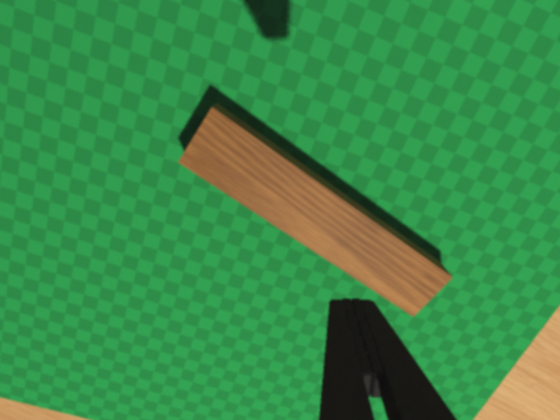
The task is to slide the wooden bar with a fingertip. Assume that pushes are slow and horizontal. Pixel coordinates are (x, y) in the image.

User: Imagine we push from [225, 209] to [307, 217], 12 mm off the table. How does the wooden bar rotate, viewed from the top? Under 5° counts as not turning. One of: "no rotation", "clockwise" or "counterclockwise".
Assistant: clockwise
